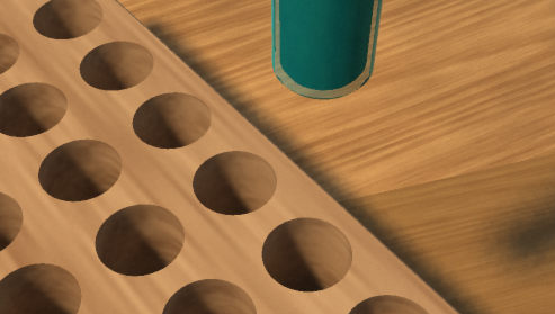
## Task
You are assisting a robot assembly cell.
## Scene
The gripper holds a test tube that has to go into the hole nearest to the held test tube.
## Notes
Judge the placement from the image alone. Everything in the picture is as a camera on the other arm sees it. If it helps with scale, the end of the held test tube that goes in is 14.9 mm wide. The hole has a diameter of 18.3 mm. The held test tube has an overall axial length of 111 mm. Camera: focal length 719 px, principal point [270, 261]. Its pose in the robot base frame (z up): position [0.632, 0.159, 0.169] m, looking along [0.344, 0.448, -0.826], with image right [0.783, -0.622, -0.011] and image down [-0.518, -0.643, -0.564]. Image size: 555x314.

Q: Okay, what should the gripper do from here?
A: It's lined up and straight, so slide it straight in.
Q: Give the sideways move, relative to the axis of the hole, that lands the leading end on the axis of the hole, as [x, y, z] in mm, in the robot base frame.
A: [-0.9, 0.1, 0.0]
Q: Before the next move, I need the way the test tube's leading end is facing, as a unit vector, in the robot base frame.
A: [0.01, 0.00, -1.00]
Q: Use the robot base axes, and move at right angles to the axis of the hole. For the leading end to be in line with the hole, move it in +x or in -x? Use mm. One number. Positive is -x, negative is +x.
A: 0.9
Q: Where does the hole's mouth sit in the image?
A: [307, 253]
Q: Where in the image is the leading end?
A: [322, 67]
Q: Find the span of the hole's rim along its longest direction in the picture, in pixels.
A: 91 px
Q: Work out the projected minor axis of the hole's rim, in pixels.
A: 74 px
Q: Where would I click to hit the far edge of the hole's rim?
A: [309, 217]
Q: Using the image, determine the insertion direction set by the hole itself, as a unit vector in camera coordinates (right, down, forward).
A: [0.01, 0.56, 0.83]
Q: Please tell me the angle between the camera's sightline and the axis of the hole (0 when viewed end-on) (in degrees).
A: 35°
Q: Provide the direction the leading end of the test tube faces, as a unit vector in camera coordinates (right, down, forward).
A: [0.02, 0.56, 0.83]
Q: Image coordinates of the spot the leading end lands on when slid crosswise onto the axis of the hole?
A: [317, 70]
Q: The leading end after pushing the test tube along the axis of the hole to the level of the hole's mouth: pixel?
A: [311, 251]
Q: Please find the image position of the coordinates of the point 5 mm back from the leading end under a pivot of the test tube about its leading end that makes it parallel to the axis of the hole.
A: [324, 40]
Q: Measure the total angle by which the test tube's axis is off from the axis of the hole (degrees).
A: 0°
